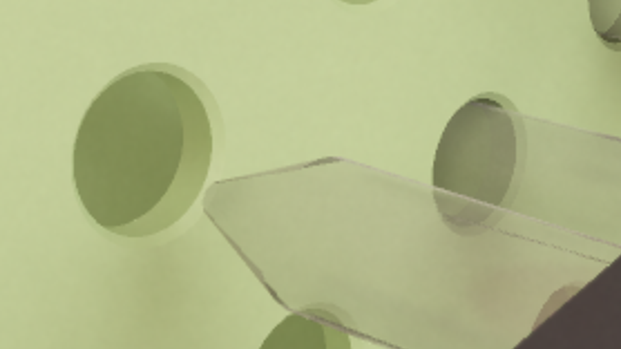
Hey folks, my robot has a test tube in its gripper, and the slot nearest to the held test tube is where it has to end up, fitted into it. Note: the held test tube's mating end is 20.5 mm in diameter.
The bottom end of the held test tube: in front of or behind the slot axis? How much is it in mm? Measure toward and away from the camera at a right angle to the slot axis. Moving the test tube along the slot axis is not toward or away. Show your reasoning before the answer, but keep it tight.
Tip at (217, 199), slot at (152, 156)
Gap along the axis ≈ 12.6 mm
Pushed straight in, it lands at (153, 179)
Its miss has a component of 7.2 px away from the viewer
Scale that way ≈ 5.96 px/mm
Offset = 7.2 / 5.96 = 1.2 mm
Final answer: 1.2 mm behind
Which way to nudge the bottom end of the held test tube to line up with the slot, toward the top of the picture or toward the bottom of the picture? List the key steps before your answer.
Tip at (217, 199), slot at (152, 156)
Gap along the axis ≈ 12.6 mm
Pushed straight in, it lands at (153, 179)
Its miss has a component of 21.2 px toward the bottom of the picture
Scale that way ≈ 7.46 px/mm
Offset = 21.2 / 7.46 = 2.8 mm
Final answer: Up
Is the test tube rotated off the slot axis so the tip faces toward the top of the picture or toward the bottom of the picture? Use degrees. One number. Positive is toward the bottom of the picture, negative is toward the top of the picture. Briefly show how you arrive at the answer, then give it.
Tip at (217, 199)
50 mm back along its center line: (522, 306)
If it were straight, that would be at (518, 294)
The difference has a component of 10.1 px toward the bottom of the picture
At about 8.65 px/mm, that's 10.1 / 8.65 = 1.2 mm
Its rear end leans asin(1.2 / 50) = 1° that way, so its tip points toward the top of the picture
Final answer: -1
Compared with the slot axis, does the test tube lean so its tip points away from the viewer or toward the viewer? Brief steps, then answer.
If it were straight, the test tube would be seen about 44° from end-on
It's seen about 46° from end-on
Its rear end leans 46 - 44 = 2° away from the viewer, so its tip points toward the viewer
Final answer: Toward
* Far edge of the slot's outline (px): (213, 176)
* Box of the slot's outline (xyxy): [80, 72, 218, 238]
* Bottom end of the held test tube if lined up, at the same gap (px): (217, 176)
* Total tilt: 2°
